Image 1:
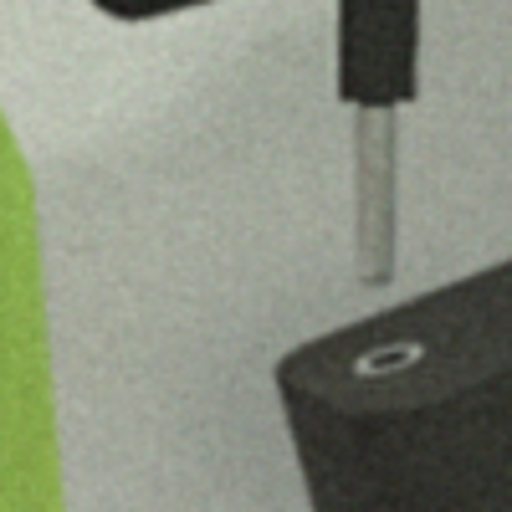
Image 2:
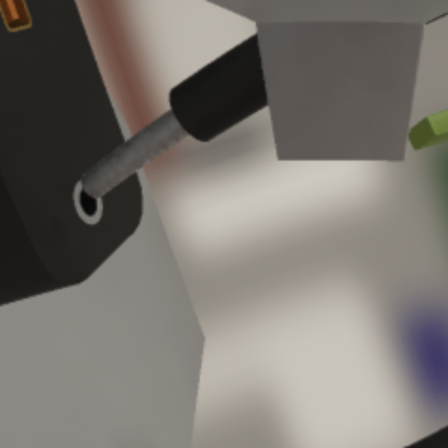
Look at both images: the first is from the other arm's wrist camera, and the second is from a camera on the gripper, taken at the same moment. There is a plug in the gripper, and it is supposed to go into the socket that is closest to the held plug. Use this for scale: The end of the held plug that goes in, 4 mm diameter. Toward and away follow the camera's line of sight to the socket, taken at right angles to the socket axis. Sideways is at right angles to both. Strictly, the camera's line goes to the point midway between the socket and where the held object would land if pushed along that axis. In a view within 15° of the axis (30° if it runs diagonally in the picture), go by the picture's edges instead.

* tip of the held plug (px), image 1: (375, 282)
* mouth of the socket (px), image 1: (389, 359)
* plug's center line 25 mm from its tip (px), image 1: (378, 26)
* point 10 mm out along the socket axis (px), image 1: (364, 264)
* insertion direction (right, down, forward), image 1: [0.28, 0.85, 0.44]
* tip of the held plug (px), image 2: (89, 187)
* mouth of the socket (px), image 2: (88, 201)
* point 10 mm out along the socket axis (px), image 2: (145, 184)
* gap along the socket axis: 5.8 mm
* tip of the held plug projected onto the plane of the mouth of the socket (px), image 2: (56, 198)
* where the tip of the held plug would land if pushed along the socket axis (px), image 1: (389, 335)

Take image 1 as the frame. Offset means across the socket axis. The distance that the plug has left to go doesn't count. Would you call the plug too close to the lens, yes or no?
No

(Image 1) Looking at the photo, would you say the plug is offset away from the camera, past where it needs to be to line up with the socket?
Yes

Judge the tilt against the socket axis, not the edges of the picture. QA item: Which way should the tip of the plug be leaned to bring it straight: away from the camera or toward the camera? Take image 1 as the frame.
The tip should be leaned 7° away from the camera.

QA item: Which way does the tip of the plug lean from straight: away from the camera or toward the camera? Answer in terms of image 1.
The tip leans 7° toward the camera.

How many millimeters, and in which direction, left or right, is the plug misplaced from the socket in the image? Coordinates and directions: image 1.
0.6 mm, right

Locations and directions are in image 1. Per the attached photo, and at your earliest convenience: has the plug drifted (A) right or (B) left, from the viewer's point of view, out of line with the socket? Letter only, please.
A

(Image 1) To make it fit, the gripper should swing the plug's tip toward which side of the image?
Right

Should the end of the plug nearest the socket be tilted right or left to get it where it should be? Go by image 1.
right

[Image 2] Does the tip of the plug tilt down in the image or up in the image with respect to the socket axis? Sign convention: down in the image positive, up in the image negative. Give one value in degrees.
16
